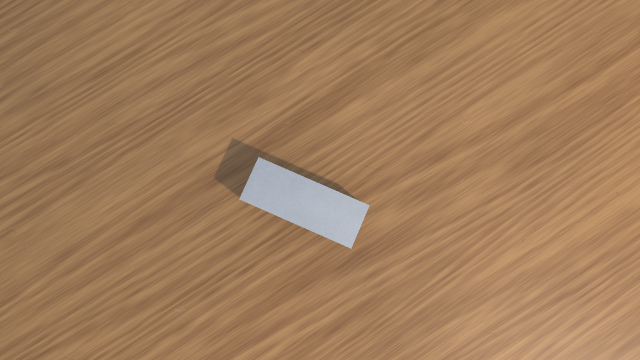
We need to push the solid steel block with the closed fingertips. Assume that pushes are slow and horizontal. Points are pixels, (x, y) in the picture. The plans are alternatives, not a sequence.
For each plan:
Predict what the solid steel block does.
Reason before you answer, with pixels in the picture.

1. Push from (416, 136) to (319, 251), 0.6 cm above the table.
Center of mass: (304, 203)
Looking along the push, its line passes 2.1 cm left of the center of mass.
Pushing on the left turns it clockwise.
Answer: It slides, and turns clockwise by about 55° (seen from above).

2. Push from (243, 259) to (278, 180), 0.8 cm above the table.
Center of mass: (304, 203)
Looking along the push, its line passes 1.7 cm left of the center of mass.
Pushing on the left turns it clockwise.
Answer: It slides, and turns clockwise by about 35° (seen from above).
